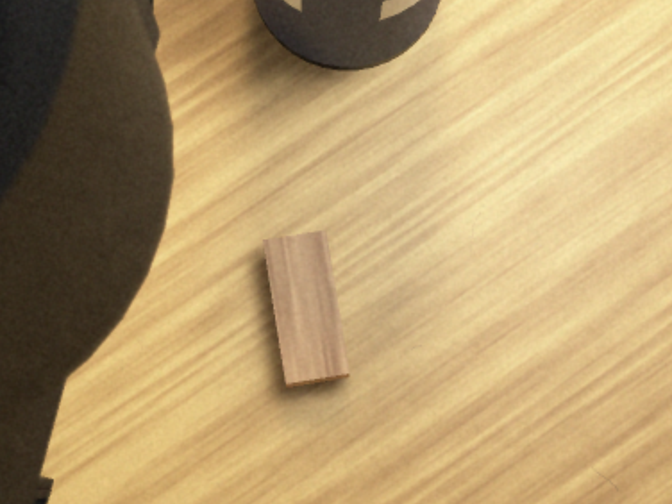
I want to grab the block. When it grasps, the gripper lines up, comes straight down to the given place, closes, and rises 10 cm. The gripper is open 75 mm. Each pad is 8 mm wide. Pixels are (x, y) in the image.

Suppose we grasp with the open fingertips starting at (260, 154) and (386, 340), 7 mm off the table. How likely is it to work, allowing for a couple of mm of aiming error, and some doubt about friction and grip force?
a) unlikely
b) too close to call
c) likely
a
